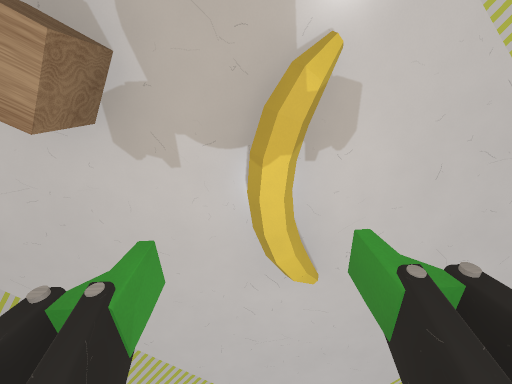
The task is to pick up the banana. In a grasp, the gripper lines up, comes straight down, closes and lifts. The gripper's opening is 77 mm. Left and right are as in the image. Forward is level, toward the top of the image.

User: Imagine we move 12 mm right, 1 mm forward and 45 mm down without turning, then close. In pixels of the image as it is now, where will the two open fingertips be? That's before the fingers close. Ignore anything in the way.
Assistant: (208, 208) and (338, 201)

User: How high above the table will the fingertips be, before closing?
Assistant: 30 mm

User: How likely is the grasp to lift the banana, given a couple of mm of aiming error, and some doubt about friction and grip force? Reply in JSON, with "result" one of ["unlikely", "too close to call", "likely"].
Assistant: {"result": "unlikely"}

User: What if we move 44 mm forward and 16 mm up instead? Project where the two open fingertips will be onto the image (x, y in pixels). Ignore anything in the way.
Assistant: (108, 167) and (405, 153)
